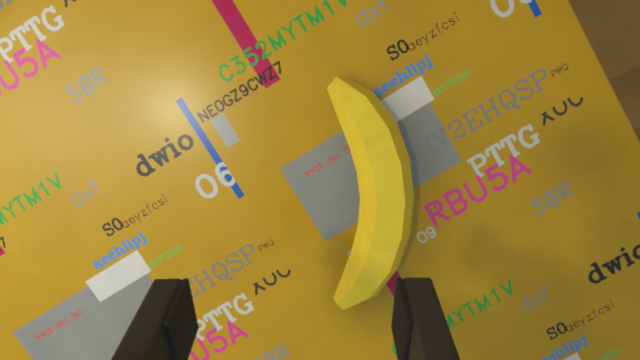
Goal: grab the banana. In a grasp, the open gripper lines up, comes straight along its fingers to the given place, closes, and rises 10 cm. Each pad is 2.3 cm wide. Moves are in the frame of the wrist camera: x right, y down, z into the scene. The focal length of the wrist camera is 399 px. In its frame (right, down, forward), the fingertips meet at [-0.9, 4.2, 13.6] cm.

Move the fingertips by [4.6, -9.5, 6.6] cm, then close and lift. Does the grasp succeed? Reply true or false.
false

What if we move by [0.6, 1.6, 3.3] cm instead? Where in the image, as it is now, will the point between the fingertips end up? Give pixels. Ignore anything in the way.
[312, 317]

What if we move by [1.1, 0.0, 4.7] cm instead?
[324, 271]

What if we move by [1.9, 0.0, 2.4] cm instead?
[345, 284]

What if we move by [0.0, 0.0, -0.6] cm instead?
[292, 308]

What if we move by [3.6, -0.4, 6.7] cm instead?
[372, 253]

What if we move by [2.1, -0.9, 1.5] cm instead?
[350, 268]

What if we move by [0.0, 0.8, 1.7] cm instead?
[295, 310]
